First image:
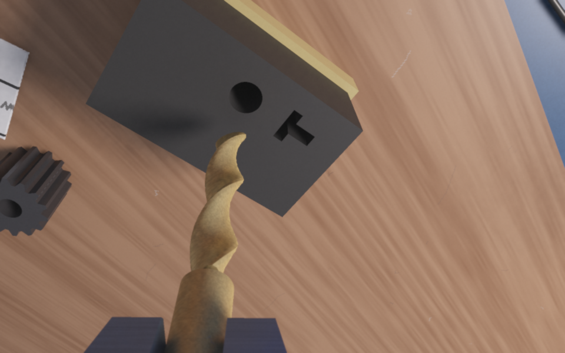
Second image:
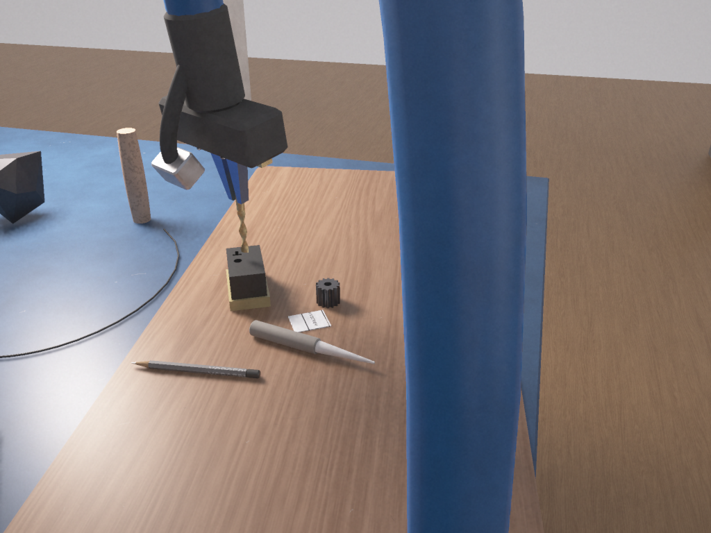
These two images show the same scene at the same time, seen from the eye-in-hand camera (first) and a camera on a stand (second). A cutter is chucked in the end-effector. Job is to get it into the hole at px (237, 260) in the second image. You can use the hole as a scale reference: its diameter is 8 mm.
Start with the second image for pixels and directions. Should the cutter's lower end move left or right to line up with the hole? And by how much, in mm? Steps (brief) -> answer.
Leading end at [244, 251], hole at [237, 260]
Gap along the axis ≈ 8.2 mm
Pushed straight in, it lands at [245, 259]
Its miss has a component of 7.9 px right
Scale that way ≈ 1.04 px/mm
Offset = 7.9 / 1.04 = 7.6 mm
So: Left, 7.6 mm

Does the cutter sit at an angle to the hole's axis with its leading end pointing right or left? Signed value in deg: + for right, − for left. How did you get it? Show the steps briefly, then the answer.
Leading end at [244, 251]
50 mm back along its center line: [240, 204]
If it were straight, that would be at [240, 204]
The difference has a component of 0.0 px left
At about 1.09 px/mm, that's 0.0 / 1.09 = 0.0 mm
Its back end leans asin(0.0 / 50) = 0° that way
So: 0
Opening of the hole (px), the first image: [245, 97]
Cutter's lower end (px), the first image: [230, 140]
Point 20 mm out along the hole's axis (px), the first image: [241, 136]
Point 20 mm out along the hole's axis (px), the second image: [235, 242]
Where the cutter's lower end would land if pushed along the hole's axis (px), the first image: [233, 124]
